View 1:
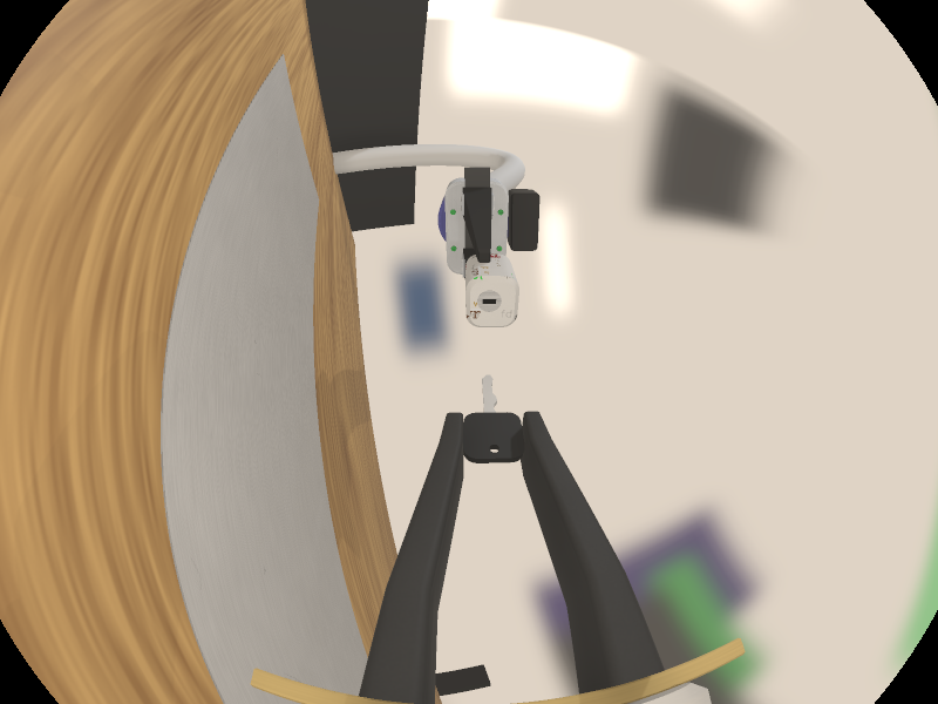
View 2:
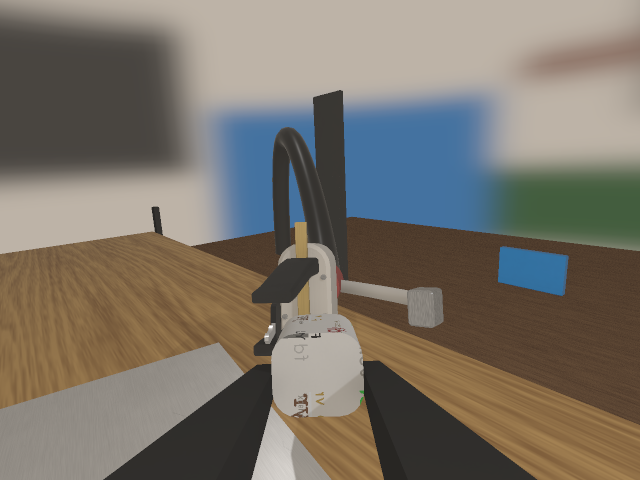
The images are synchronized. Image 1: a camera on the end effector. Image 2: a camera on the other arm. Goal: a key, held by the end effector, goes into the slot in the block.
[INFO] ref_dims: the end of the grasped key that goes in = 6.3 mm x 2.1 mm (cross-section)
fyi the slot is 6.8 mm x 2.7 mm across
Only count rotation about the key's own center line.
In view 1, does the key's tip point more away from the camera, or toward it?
away
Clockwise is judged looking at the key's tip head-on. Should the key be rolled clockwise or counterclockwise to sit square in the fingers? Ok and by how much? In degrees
0°
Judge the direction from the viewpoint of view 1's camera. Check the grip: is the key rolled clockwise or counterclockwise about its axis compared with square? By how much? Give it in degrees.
0°
